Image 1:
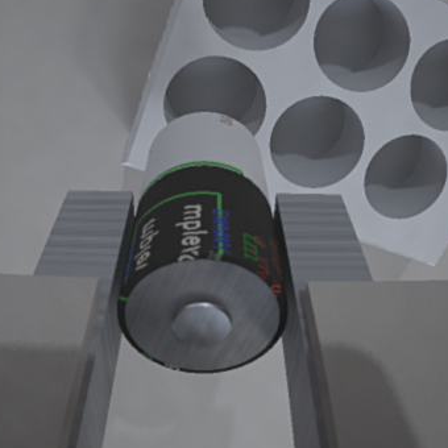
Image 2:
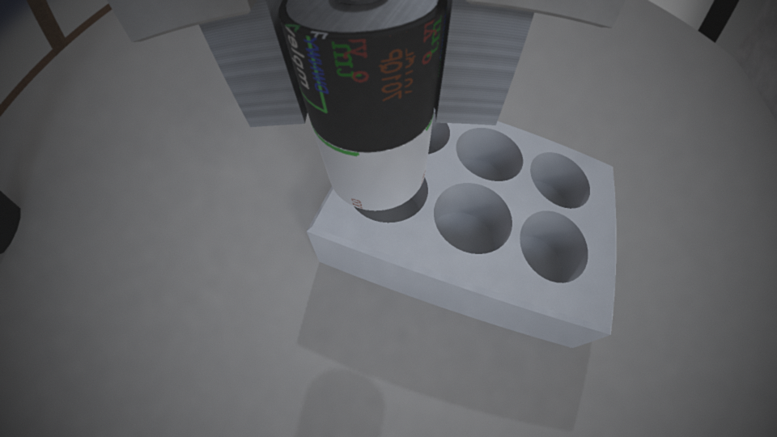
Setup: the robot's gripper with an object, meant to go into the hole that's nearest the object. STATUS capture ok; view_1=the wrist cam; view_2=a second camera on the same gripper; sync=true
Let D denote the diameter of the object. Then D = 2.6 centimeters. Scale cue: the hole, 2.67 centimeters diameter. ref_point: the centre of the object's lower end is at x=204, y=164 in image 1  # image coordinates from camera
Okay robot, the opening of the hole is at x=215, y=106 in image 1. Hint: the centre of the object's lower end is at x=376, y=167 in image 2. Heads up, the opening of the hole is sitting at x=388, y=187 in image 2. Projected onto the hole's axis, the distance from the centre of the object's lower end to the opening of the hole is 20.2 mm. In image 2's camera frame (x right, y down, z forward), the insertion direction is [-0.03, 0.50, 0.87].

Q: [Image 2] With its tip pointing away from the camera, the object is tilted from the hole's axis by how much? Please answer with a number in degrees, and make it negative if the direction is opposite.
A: +5.2
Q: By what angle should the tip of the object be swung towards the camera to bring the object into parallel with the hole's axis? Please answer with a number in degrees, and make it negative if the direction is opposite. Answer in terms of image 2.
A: +5.2
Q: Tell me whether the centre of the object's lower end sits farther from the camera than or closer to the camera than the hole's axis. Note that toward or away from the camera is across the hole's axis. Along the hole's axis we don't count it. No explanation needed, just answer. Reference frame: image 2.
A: Closer
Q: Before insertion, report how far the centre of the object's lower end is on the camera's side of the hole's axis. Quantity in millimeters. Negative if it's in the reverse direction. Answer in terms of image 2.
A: +8
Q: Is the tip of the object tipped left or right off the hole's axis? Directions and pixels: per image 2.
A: Right
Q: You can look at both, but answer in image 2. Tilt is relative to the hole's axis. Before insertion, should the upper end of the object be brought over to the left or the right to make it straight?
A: right
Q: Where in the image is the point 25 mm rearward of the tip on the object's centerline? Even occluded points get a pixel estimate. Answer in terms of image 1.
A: x=204, y=226
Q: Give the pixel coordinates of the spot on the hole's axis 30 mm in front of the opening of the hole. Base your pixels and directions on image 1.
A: x=223, y=147
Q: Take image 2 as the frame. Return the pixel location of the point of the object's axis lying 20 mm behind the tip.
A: x=372, y=117
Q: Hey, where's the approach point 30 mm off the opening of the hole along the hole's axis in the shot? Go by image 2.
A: x=391, y=121
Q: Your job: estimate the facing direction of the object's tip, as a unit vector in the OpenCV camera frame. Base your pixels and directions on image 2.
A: [0.02, 0.41, 0.91]
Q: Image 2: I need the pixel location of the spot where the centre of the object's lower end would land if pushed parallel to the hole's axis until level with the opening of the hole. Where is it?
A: x=377, y=207
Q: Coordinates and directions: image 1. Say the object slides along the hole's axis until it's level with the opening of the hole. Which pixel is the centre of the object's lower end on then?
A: x=201, y=134
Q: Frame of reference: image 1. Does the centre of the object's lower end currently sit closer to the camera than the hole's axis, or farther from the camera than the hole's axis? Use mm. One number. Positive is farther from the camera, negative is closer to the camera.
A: +7
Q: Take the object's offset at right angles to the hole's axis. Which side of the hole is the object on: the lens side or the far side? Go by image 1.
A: the far side
